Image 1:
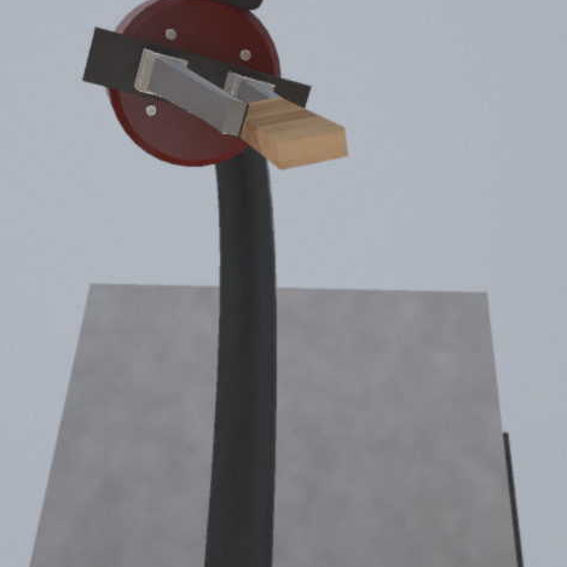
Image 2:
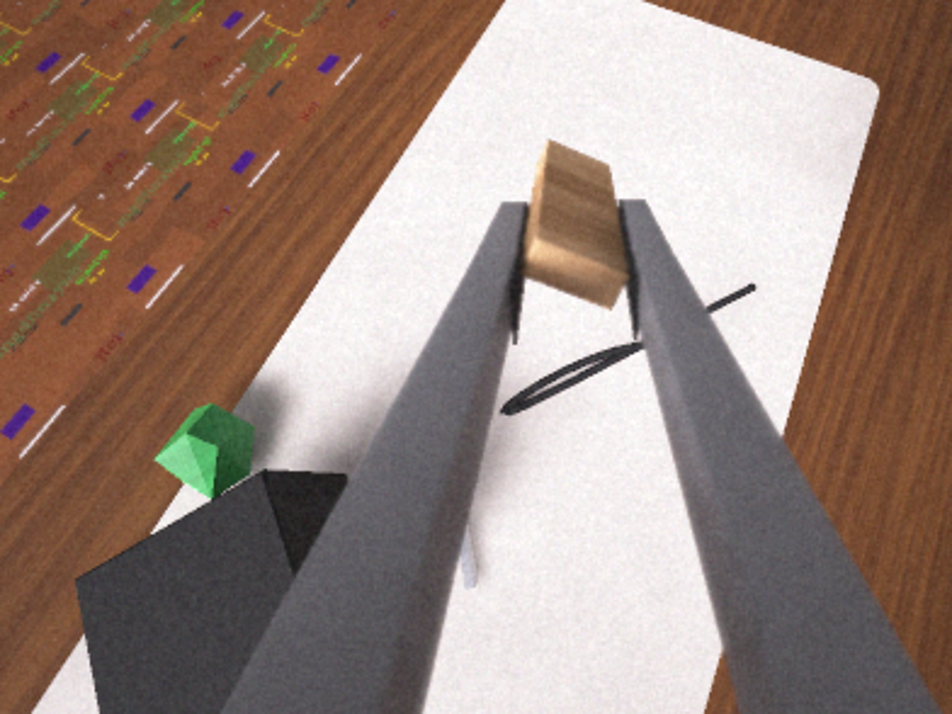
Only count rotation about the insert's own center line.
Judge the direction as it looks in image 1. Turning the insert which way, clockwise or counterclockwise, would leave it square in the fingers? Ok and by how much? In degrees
Clockwise, 25°
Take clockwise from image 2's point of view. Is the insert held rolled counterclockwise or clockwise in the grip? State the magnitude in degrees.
Clockwise, 25°
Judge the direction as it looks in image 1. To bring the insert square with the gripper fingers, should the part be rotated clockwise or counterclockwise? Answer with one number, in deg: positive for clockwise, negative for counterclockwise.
25
